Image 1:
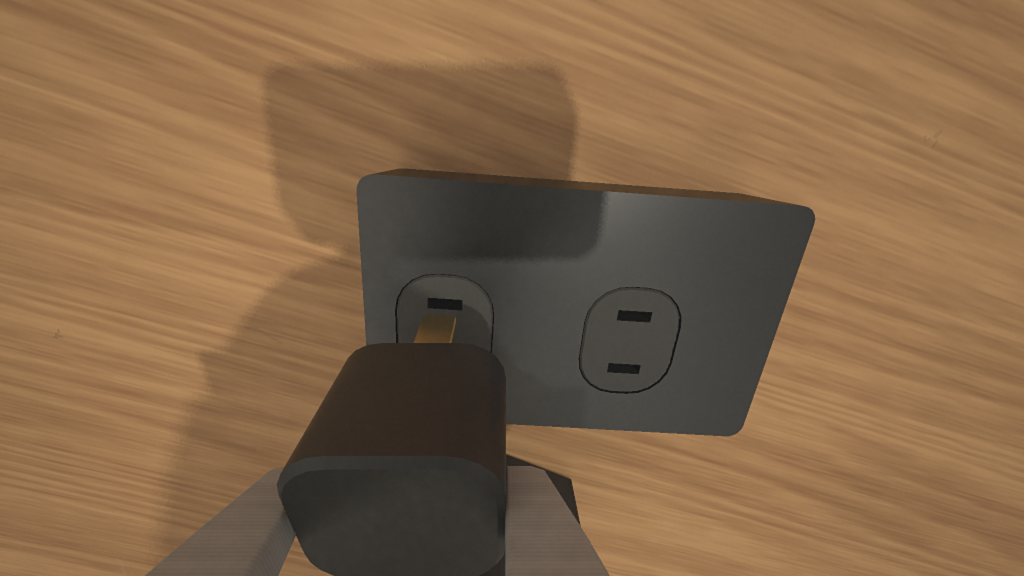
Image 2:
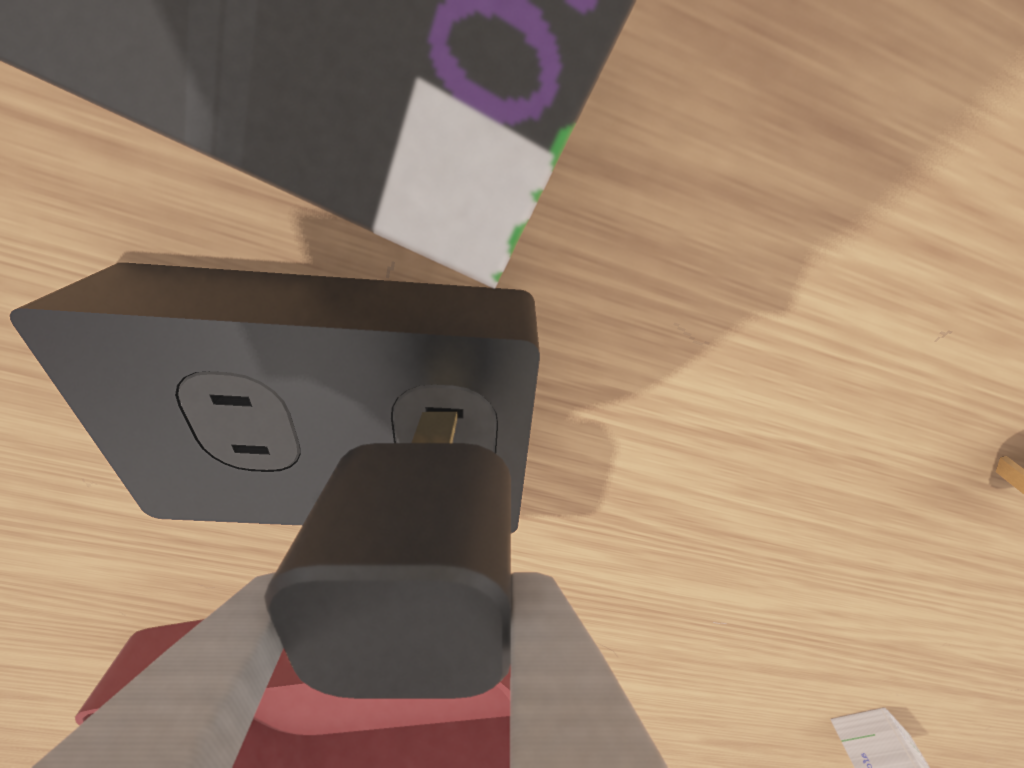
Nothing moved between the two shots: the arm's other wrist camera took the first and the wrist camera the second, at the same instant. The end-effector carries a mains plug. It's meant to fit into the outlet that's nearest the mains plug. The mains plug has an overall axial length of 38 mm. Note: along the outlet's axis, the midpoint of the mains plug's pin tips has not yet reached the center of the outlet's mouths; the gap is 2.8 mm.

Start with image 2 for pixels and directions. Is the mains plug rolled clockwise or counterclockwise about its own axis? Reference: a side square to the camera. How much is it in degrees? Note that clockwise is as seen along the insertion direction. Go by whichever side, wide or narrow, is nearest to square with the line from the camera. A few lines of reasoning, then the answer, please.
Across its tip, its midline runs from (426, 442) to (459, 442)
Square to the camera, that would run from (426, 438) to (458, 445)
So it's rolled about 16° counterclockwise
=> 16° counterclockwise
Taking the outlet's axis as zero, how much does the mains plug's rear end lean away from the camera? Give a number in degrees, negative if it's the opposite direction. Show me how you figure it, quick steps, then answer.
If it were straight, the mains plug would be seen about 44° from end-on
It's seen about 37° from end-on
Its rear end leans 44 - 37 = 7° closer to the camera, so its tip points farther from the camera
=> -7
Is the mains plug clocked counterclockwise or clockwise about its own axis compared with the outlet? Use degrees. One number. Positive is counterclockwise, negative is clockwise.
4
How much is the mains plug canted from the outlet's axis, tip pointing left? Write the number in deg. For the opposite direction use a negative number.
-2
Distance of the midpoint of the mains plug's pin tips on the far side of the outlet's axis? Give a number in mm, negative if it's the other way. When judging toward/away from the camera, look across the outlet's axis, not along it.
-1.3
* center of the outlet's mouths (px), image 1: (444, 331)
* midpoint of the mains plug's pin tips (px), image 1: (442, 343)
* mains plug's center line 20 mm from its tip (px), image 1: (424, 416)
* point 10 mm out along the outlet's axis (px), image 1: (436, 355)
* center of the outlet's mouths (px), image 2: (445, 437)
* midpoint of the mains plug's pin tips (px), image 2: (442, 442)
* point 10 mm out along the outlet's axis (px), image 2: (437, 475)
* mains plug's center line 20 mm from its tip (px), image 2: (423, 521)
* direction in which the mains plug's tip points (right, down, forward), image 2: [0.00, -0.47, 0.88]
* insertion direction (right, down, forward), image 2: [0.00, -0.58, 0.81]
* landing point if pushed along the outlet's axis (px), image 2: (444, 432)
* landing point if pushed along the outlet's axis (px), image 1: (444, 337)
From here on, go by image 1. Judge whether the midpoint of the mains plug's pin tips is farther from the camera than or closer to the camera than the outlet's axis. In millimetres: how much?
1.3 mm farther
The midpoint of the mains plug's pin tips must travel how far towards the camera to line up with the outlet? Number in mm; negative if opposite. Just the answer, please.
1.3
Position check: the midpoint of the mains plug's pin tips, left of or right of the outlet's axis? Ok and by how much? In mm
0.4 mm right
